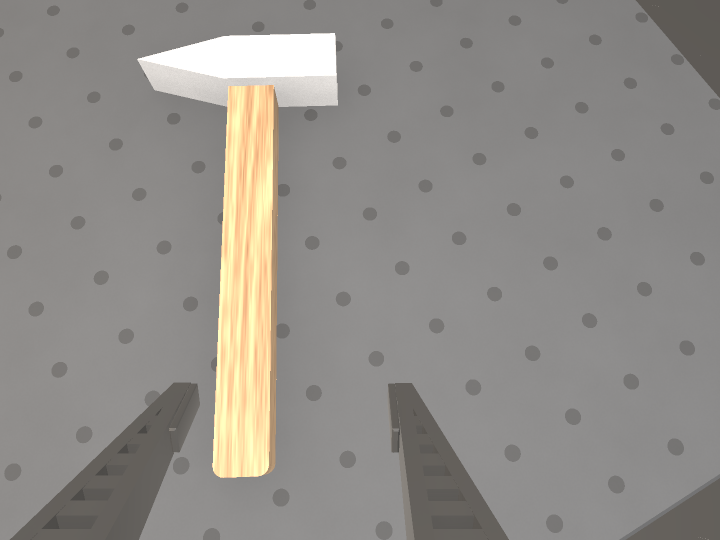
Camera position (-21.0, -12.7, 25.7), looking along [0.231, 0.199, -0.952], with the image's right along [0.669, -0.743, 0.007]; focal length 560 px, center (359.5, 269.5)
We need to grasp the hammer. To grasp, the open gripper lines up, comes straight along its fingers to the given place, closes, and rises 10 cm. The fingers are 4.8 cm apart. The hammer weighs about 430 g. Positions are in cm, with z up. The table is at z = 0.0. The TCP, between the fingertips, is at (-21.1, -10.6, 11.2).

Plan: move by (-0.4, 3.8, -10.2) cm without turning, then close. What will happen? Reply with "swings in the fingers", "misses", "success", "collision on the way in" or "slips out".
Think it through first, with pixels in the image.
Open fingertips: (195, 364) and (304, 364)
Their height above the table: 0.9 cm
Way in: clear.
The fingers overlap it by 1.5 cm from their tips.
Width at the pads: 2.2 cm
Once gripped, the pads press on it head-on.
Weight: about 430 g
Center of mass: (259, 91)
That's more twist than the pads can resist.
Answer: swings in the fingers

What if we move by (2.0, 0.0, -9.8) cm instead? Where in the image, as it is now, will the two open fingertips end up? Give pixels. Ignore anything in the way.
(293, 380) and (405, 380)

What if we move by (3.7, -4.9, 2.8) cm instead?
(461, 408) and (694, 408)

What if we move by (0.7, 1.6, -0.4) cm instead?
(181, 336) and (359, 336)

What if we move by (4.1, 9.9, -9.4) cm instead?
(171, 201) and (274, 202)
